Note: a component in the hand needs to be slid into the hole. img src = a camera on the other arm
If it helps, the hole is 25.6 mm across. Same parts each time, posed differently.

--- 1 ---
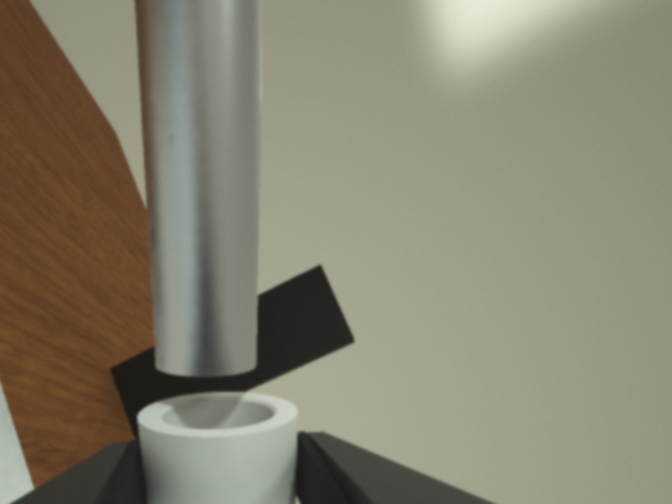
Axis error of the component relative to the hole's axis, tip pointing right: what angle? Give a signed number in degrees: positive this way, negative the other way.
-2
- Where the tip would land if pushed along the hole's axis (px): (207, 400)
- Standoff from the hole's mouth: 8.7 mm

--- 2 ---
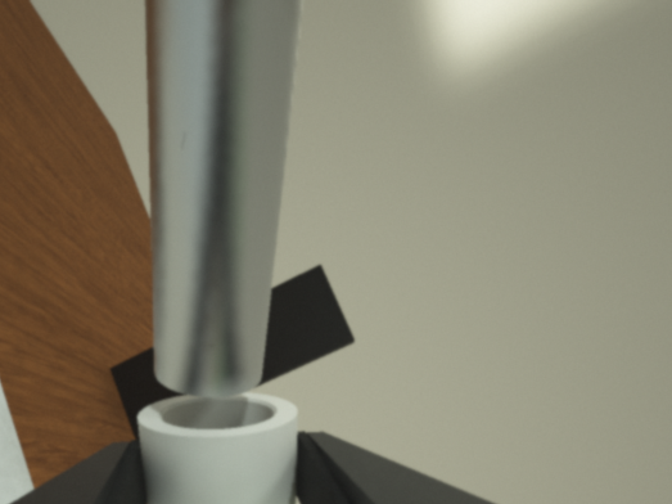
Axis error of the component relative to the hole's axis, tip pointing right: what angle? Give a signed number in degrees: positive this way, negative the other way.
-5
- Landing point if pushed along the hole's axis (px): (210, 409)
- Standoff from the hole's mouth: 8.7 mm

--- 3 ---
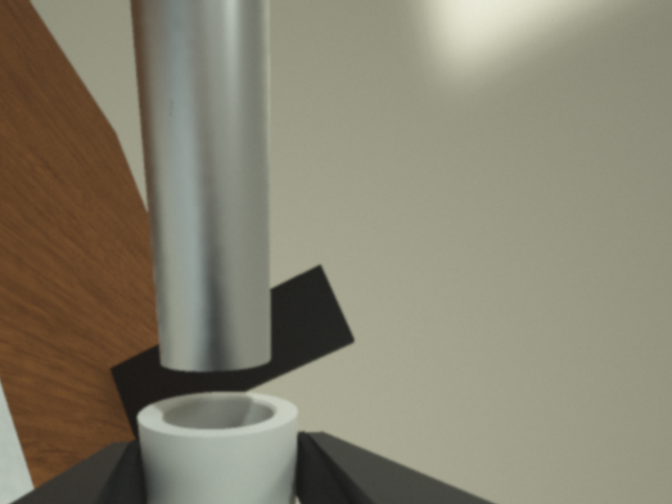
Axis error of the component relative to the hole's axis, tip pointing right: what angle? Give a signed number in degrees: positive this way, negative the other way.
0
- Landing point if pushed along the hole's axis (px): (217, 411)
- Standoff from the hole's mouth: 11.5 mm

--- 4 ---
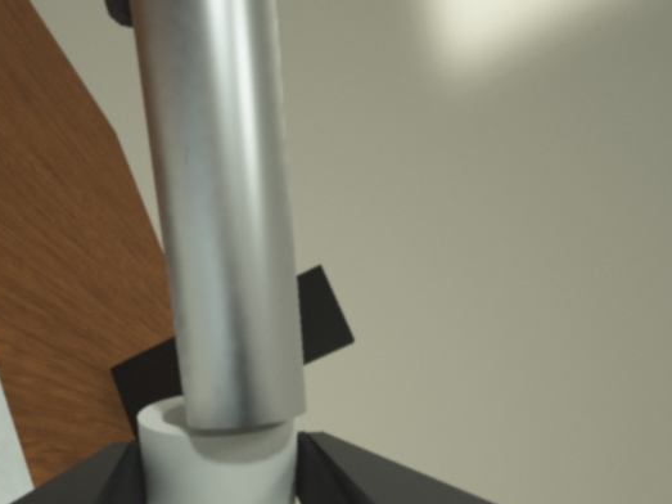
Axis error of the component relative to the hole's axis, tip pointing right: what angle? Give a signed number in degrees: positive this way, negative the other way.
5
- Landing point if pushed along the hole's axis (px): (246, 429)
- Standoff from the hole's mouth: 2.8 mm

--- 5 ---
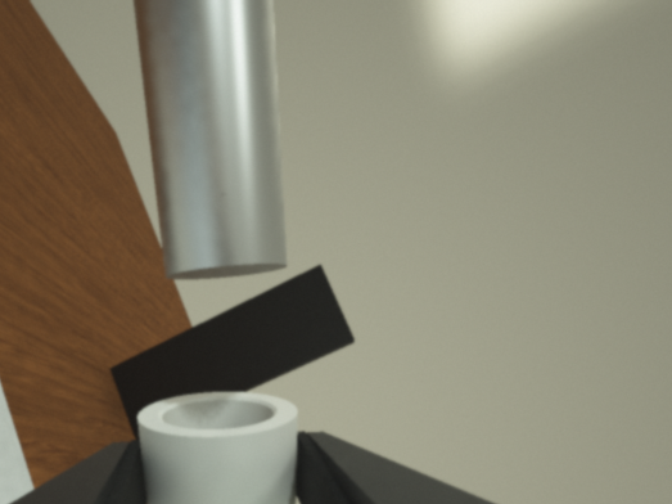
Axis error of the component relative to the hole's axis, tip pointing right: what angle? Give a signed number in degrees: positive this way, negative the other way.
3
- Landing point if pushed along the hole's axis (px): (231, 416)
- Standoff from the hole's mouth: 29.5 mm

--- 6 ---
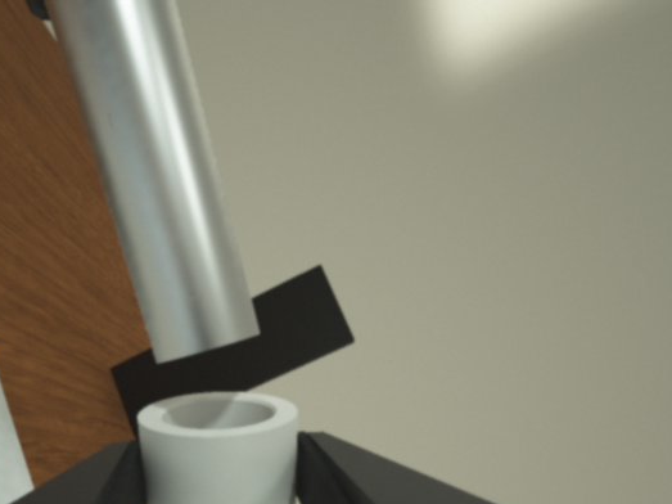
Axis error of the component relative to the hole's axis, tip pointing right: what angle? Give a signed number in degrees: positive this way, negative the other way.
13
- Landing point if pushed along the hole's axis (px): (211, 407)
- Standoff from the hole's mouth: 13.6 mm

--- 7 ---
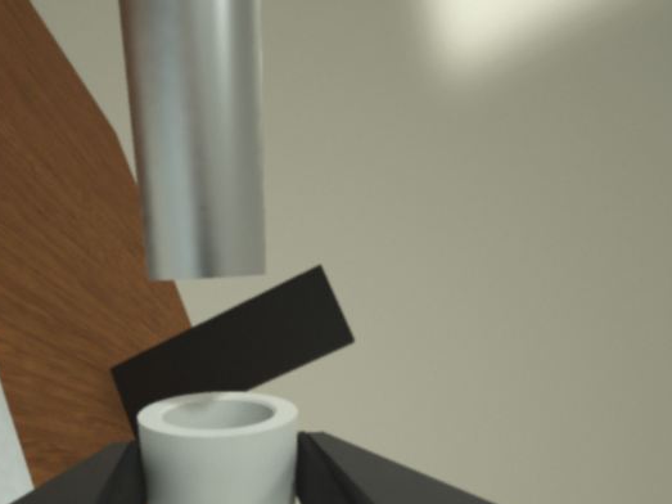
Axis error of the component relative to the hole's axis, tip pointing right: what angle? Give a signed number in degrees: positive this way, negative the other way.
1
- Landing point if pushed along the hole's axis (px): (213, 414)
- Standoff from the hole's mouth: 28.7 mm

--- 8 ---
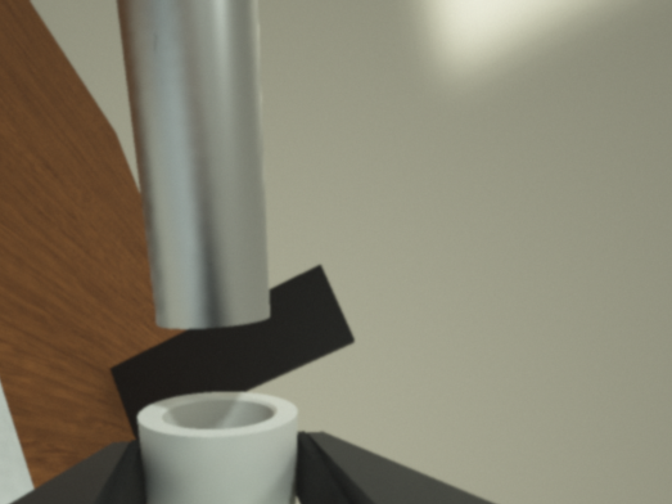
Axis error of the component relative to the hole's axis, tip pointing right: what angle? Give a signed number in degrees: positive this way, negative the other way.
2
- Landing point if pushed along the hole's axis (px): (217, 411)
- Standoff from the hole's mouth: 20.2 mm
